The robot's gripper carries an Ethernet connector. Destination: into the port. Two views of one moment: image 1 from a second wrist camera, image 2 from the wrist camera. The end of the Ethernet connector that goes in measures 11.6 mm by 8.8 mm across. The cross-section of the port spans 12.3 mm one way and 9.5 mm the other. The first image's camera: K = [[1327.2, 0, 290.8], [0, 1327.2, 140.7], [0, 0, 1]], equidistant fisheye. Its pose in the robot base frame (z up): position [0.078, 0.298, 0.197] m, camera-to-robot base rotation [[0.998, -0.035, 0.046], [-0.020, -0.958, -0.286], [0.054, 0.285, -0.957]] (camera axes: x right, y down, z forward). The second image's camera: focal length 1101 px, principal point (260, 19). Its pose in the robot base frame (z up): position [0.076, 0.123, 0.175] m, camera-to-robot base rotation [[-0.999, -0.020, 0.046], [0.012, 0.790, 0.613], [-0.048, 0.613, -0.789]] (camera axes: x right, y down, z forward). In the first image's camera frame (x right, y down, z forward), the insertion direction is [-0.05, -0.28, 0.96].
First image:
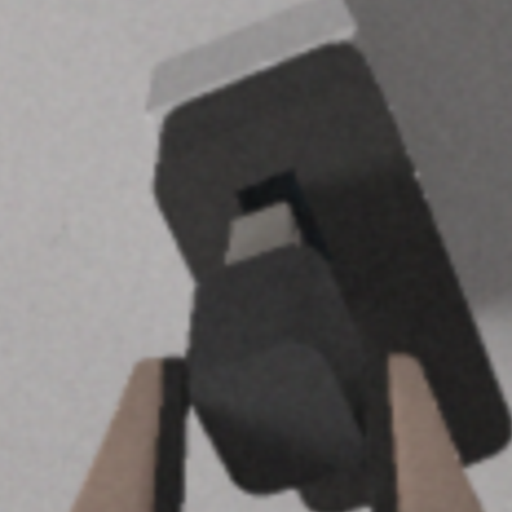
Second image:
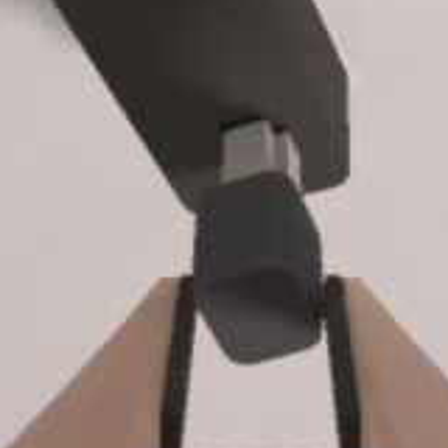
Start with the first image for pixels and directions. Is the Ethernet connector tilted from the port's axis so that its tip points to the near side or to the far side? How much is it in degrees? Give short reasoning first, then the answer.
Tip at (278, 252)
30 mm back along its center line: (277, 402)
If it were straight, that would be at (293, 369)
The difference has a component of 31.7 px to the far side
At about 9.42 px/mm, that's 31.7 / 9.42 = 3.4 mm
Its tail end leans asin(3.4 / 30) = 7° that way, so its tip points to the near side
Answer: Near side, 7°
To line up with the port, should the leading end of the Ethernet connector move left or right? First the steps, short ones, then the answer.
Tip at (278, 252), port at (283, 226)
Gap along the axis ≈ 3.6 mm
Pushed straight in, it lands at (276, 241)
Its miss has a component of 8.8 px left
Scale that way ≈ 8.58 px/mm
Offset = 8.8 / 8.58 = 1.0 mm
Answer: Right
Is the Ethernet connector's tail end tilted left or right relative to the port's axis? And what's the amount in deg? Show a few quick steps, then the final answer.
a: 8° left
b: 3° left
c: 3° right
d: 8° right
Tip at (278, 252)
30 mm back along its center line: (277, 402)
If it were straight, that would be at (293, 369)
The difference has a component of 19.4 px left
At about 10.66 px/mm, that's 19.4 / 10.66 = 1.8 mm
Its tail end leans asin(1.8 / 30) = 3° that way, so its tip points right
Answer: b
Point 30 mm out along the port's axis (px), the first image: (299, 334)
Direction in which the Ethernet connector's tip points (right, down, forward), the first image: [-0.01, -0.40, 0.92]
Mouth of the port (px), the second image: (255, 145)
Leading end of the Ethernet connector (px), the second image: (259, 153)
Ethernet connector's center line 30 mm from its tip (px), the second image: (259, 297)
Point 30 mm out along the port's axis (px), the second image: (243, 302)
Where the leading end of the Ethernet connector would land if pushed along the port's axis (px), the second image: (260, 137)
